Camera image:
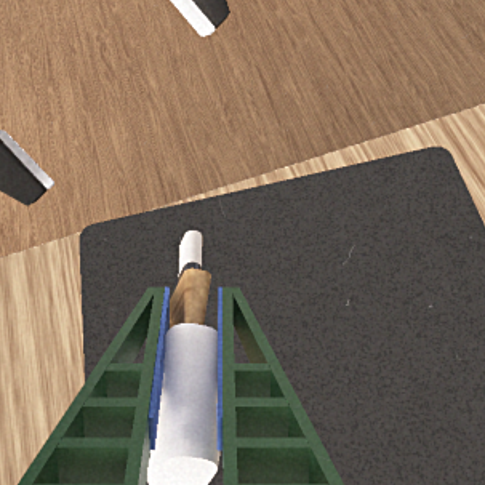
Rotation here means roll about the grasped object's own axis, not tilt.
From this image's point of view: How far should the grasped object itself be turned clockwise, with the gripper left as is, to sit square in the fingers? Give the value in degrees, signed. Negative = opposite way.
-19

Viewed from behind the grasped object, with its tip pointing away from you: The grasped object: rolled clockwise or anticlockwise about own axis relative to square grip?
Clockwise

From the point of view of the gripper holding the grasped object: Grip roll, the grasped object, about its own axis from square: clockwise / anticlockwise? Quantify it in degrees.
19 deg clockwise
